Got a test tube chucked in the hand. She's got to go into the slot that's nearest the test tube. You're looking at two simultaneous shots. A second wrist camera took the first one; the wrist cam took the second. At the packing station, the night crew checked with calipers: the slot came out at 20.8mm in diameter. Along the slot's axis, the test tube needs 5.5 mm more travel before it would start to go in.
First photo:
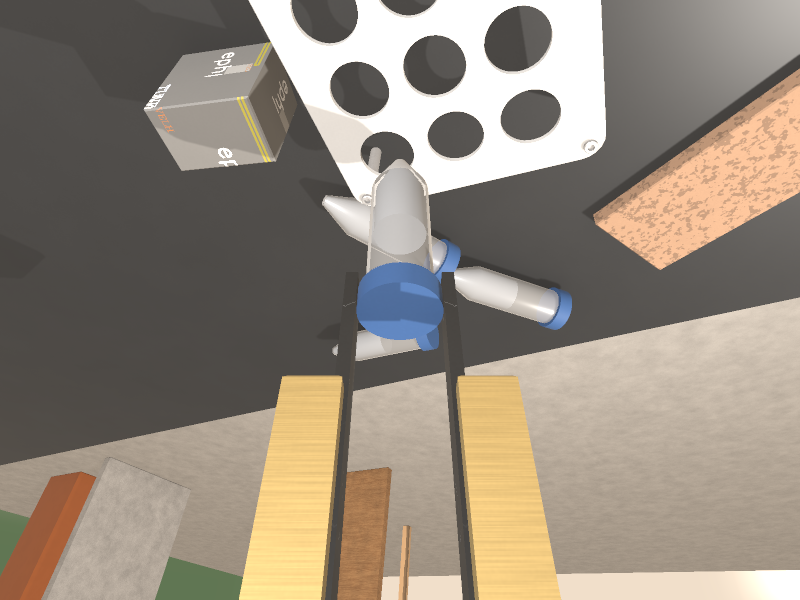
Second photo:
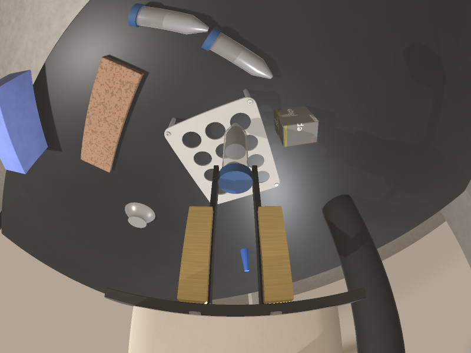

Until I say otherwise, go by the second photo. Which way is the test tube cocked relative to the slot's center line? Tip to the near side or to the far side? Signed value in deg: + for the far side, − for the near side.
-4
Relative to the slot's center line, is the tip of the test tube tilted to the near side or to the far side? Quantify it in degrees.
Near side, 4 deg
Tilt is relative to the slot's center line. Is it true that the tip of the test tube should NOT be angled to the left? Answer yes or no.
no
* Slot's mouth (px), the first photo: (387, 155)
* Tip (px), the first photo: (399, 164)
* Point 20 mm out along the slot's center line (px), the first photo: (382, 188)
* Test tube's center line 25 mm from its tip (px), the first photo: (399, 204)
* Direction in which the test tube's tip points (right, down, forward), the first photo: [0.00, -0.73, 0.68]
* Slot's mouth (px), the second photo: (240, 122)
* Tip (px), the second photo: (235, 124)
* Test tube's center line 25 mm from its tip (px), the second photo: (235, 140)
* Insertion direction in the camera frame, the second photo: [-0.07, -0.68, 0.73]
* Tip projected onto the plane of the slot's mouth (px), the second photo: (235, 122)
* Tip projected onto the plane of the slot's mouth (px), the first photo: (401, 156)
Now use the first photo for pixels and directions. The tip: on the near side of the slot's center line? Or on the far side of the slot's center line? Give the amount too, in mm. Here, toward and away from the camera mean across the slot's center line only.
Near side, 0.7 mm
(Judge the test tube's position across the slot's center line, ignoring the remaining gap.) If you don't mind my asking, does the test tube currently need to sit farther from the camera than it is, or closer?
farther
